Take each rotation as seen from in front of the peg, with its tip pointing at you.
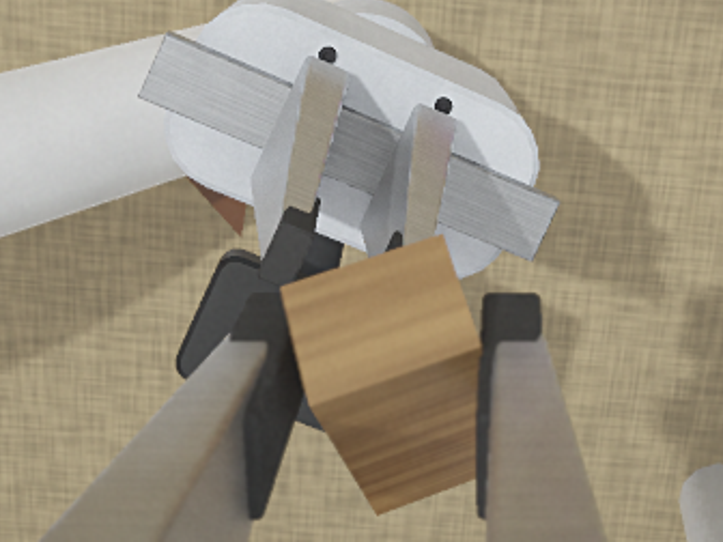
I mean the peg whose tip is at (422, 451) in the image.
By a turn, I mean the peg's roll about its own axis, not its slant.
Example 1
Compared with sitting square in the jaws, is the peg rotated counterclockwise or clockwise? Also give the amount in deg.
clockwise, 20°
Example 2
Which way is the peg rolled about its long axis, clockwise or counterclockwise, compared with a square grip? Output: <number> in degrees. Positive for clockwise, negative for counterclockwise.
20
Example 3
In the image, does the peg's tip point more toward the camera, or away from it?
away
